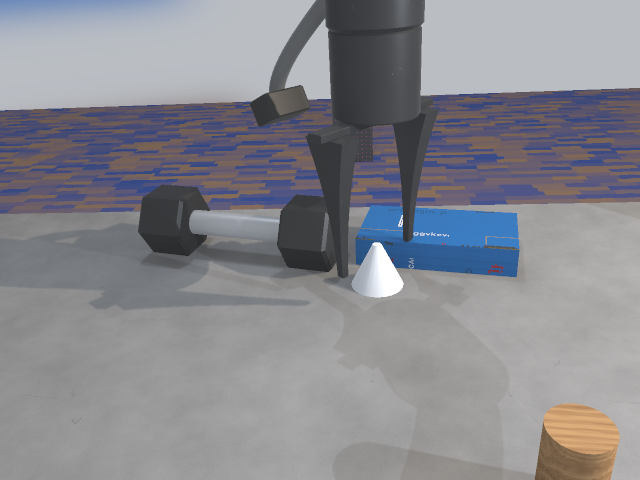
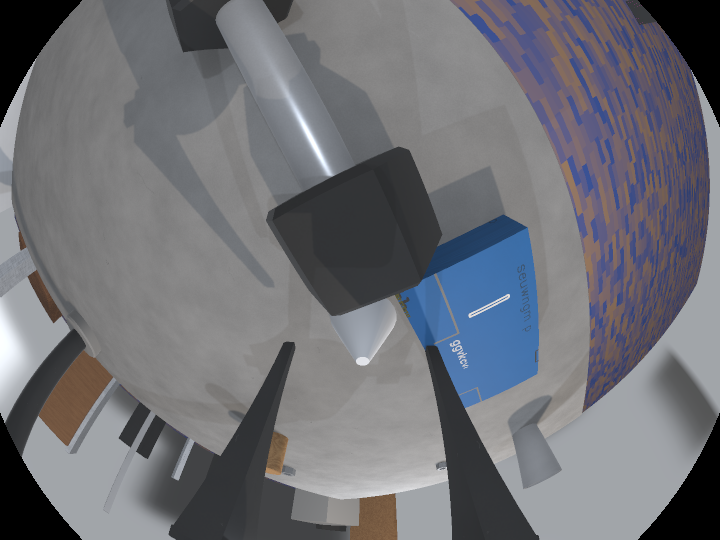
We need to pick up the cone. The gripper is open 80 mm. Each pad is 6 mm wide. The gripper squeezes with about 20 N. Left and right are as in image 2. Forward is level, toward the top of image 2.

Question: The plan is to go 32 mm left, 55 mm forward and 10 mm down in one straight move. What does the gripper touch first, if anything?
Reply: The box
